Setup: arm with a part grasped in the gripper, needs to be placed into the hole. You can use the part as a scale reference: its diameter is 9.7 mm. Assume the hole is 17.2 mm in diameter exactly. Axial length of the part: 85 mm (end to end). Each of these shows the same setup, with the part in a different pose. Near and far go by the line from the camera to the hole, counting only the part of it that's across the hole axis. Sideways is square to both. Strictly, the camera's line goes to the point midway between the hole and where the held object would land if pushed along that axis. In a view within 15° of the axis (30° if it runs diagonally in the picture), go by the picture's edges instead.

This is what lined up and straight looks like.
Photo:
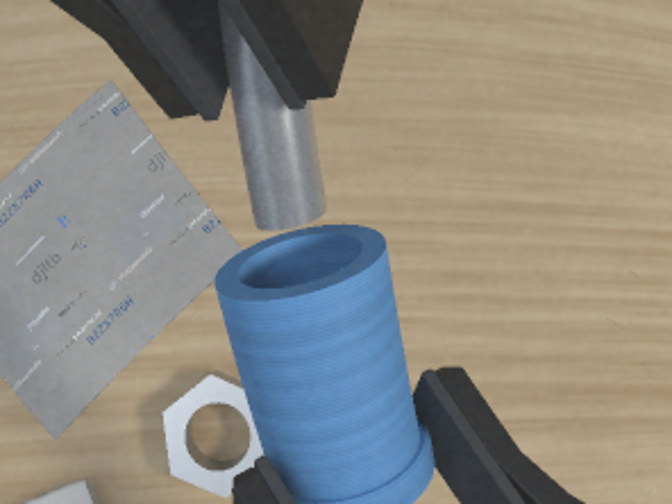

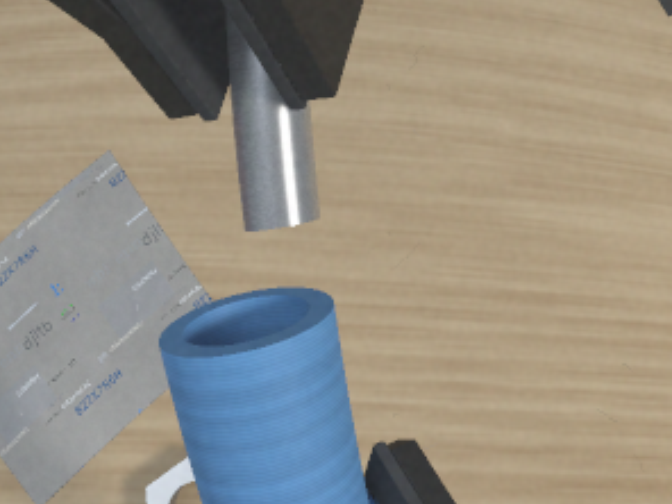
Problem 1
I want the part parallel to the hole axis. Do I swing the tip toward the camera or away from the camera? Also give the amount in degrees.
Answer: 7.4° away
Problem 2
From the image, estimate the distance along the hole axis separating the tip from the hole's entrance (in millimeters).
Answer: 11.5

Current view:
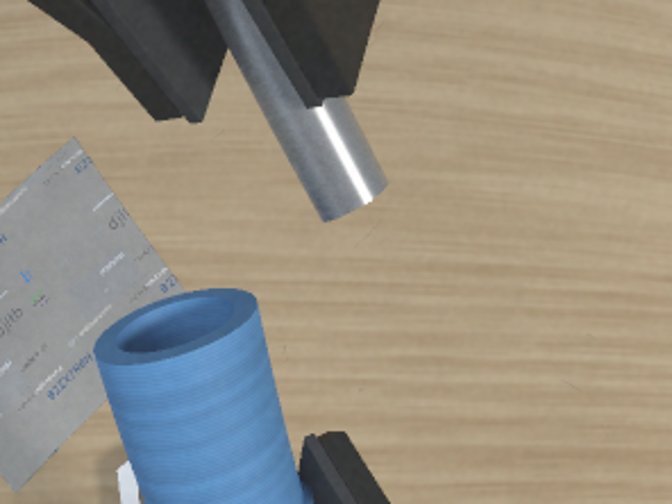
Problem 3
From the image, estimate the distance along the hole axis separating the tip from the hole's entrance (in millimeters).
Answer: 12.3

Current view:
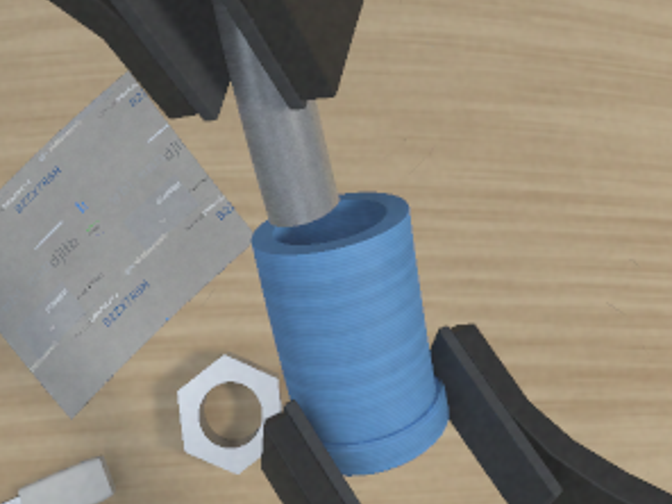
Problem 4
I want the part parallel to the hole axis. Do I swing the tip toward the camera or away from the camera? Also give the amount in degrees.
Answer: 5.3° toward
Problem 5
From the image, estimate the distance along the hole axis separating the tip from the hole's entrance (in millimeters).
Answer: 6.2

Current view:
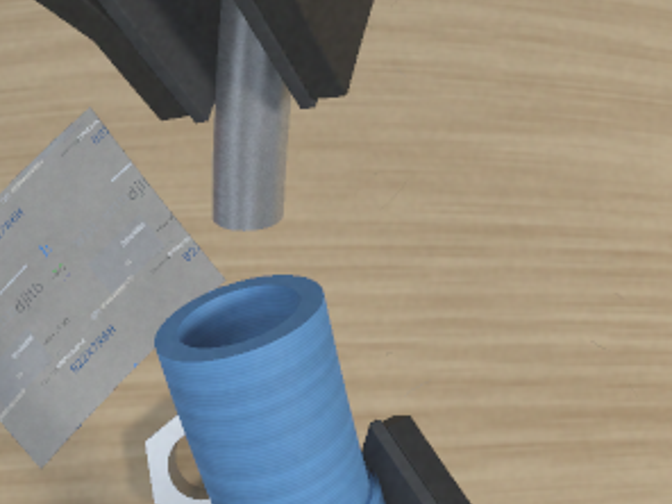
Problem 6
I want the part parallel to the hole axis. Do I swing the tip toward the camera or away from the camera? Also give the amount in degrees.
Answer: 8.7° toward
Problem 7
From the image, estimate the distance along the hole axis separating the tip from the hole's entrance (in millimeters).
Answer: 11.0

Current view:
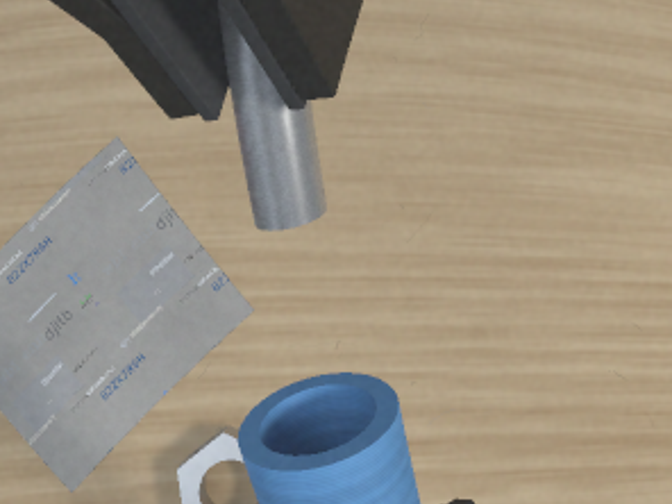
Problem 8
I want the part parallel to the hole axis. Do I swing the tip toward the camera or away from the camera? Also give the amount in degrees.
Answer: 0.0°
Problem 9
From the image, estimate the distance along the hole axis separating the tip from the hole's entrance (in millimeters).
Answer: 27.8

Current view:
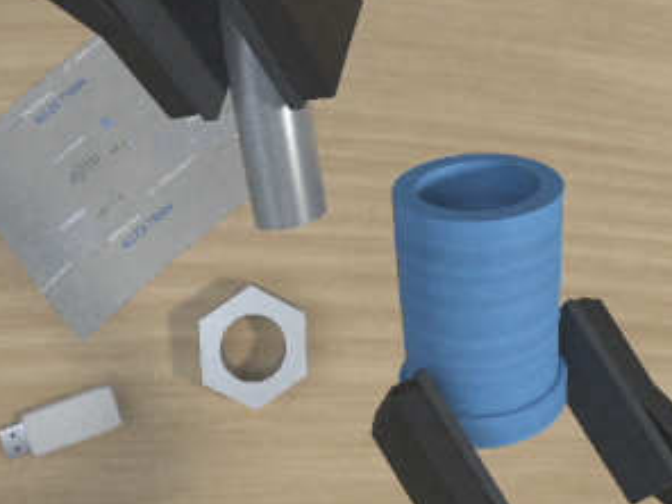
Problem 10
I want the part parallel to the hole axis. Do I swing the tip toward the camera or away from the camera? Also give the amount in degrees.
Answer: 5.4° away
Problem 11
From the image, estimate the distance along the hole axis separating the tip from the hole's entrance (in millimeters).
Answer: 0.7

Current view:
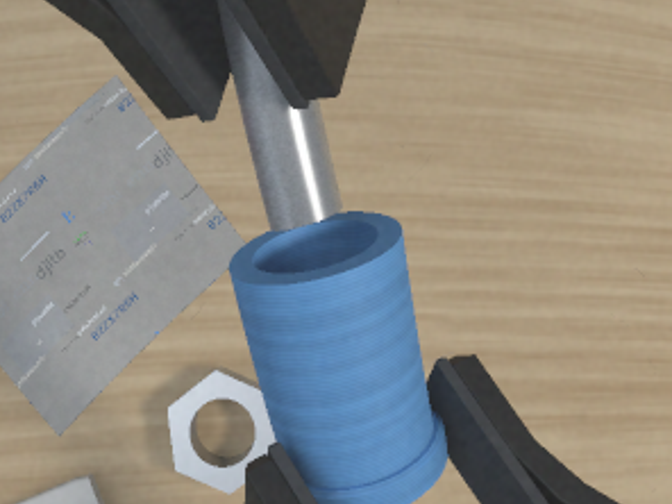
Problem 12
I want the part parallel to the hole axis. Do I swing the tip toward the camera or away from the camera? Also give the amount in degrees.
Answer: 7.0° away
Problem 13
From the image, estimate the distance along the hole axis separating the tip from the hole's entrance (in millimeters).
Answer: 5.0
